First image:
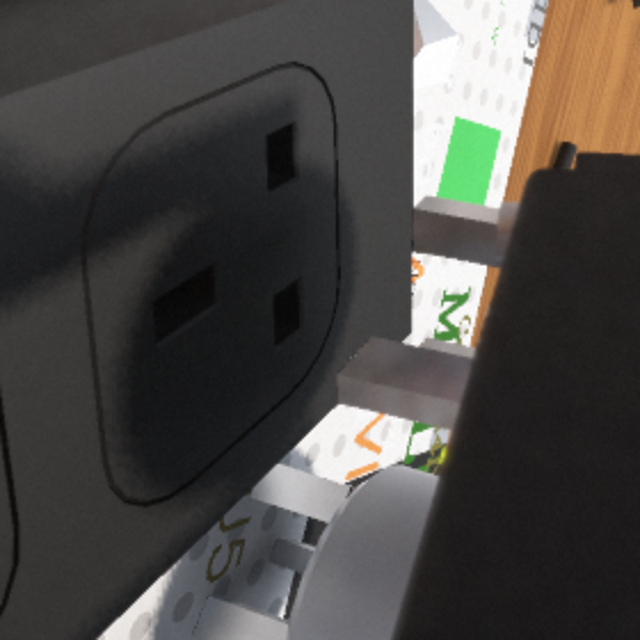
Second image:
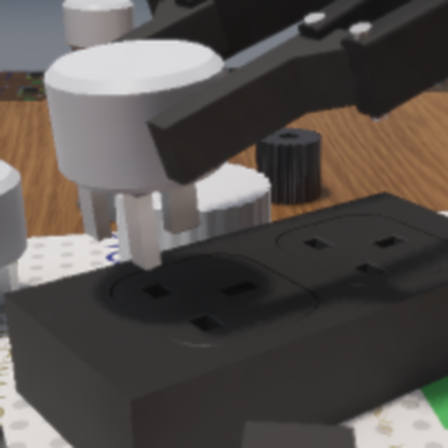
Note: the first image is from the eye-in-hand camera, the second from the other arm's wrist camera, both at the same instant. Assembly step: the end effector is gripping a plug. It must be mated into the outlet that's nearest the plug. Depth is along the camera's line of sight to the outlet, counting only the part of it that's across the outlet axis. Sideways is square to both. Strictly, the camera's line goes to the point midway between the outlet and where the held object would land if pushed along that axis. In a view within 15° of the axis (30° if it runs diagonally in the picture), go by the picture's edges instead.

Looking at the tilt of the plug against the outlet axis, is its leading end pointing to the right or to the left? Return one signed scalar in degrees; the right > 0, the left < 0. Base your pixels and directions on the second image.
4

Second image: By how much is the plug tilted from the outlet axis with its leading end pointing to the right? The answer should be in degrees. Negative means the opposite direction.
4

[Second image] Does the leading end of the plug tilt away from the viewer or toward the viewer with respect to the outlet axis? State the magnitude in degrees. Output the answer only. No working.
away, 2°

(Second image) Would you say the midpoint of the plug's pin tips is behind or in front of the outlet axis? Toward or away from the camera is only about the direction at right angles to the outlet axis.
behind

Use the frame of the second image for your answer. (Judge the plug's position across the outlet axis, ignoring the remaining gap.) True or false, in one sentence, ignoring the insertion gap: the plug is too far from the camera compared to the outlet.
True, it is too far from the camera.

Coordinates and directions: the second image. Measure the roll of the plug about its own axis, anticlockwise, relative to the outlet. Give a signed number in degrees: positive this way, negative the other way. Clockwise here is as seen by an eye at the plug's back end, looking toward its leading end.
1
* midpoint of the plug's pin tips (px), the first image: (382, 333)
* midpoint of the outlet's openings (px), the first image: (234, 272)
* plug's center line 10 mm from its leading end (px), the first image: (456, 349)
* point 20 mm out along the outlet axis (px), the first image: (382, 310)
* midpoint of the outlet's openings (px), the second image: (213, 295)
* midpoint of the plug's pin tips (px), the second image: (156, 238)
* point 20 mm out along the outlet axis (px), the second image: (211, 218)
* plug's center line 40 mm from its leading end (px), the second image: (135, 74)
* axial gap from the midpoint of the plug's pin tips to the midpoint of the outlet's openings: 14.0 mm
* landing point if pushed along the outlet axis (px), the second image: (159, 291)
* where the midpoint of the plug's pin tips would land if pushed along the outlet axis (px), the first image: (288, 308)
